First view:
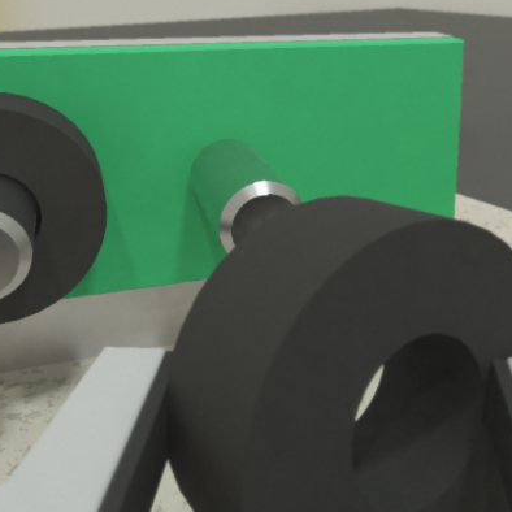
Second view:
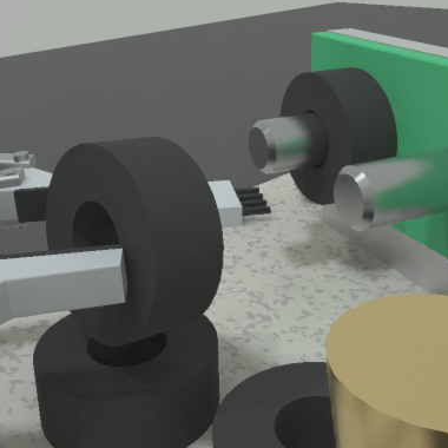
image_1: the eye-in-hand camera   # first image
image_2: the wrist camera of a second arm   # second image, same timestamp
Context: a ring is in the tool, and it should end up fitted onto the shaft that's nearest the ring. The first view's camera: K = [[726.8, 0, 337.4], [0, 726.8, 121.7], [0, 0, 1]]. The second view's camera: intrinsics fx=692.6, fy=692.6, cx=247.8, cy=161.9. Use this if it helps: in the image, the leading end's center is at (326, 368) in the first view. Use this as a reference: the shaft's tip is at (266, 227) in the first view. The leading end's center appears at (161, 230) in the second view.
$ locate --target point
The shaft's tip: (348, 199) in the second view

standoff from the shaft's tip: 5.2 cm
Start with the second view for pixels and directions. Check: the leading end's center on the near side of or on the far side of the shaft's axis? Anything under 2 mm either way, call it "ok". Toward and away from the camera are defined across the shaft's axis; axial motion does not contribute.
far side
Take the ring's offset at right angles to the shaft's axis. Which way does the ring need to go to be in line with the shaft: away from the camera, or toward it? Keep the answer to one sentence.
It needs to go toward the camera.
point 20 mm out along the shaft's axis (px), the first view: (295, 267)
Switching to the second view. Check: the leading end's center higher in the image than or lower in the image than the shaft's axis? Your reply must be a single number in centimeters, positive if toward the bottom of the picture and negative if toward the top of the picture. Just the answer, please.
-0.2
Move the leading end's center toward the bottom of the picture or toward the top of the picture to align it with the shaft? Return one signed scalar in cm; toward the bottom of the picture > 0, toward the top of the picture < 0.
+0.2
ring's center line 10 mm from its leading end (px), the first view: (373, 395)
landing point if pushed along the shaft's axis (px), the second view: (337, 194)
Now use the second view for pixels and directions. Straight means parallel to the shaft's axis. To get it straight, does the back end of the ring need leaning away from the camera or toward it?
Away from the camera
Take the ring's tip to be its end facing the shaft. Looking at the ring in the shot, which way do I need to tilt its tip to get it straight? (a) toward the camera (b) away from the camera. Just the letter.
a
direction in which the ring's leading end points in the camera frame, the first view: [-0.60, -0.06, 0.80]
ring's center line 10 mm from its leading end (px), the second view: (127, 238)
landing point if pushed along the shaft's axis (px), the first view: (240, 232)
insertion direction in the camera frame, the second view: [0.89, -0.15, 0.42]
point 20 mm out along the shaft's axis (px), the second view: (284, 213)
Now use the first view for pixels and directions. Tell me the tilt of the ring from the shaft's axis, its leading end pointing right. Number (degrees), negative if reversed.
-17
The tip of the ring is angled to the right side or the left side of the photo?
It is angled to the left side.
